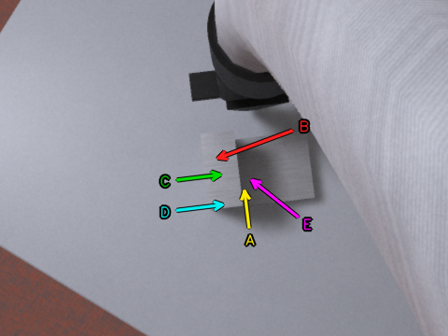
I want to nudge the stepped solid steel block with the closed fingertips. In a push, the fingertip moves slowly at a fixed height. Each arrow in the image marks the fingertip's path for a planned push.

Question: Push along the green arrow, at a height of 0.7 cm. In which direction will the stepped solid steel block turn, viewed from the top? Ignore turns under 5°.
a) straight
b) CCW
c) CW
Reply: a
